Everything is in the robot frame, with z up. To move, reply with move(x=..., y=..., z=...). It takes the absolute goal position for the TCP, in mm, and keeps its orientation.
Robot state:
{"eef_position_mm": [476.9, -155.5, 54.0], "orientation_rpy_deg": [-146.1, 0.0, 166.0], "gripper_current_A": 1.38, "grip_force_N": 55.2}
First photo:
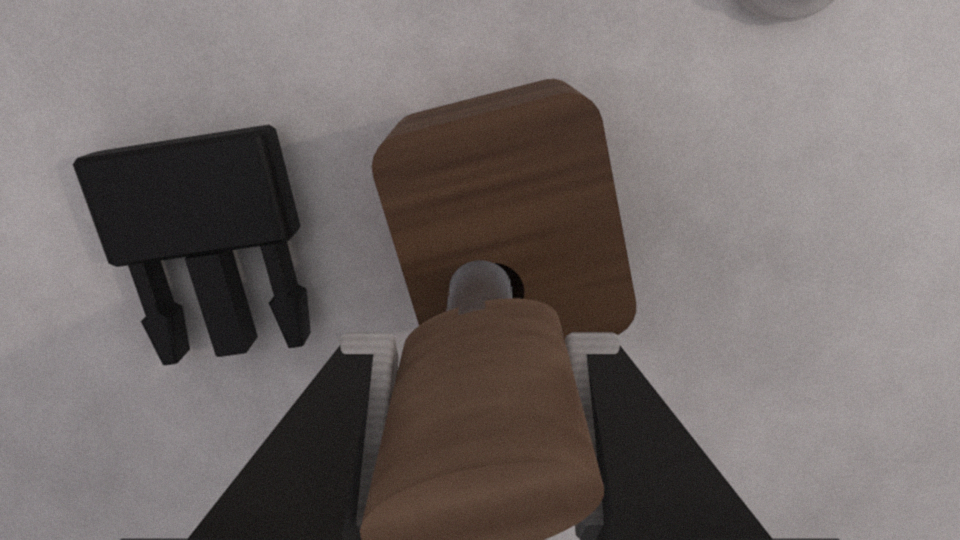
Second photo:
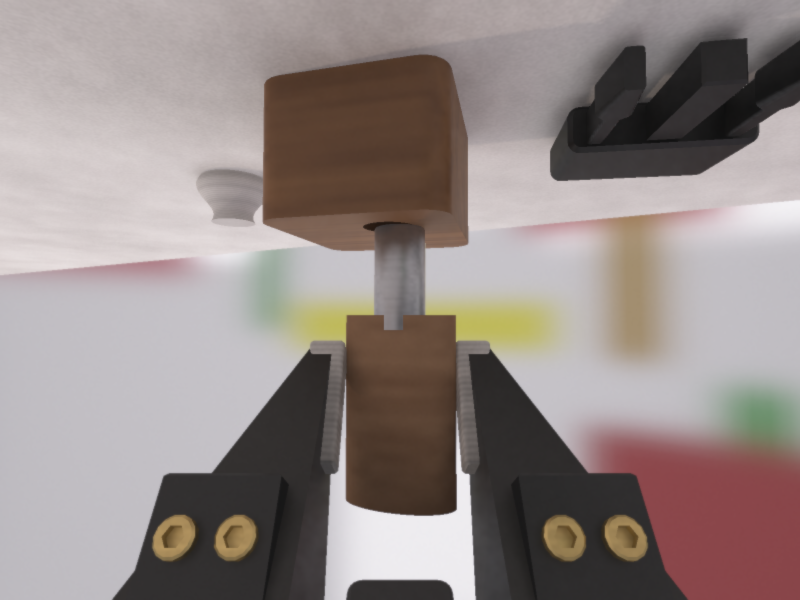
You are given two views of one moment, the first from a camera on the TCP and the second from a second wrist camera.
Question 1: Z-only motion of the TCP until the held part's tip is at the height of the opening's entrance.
move(x=476.9, y=-155.5, z=53.8)
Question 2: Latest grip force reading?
55.2 N
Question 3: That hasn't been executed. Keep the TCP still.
move(x=476.9, y=-155.5, z=54.0)
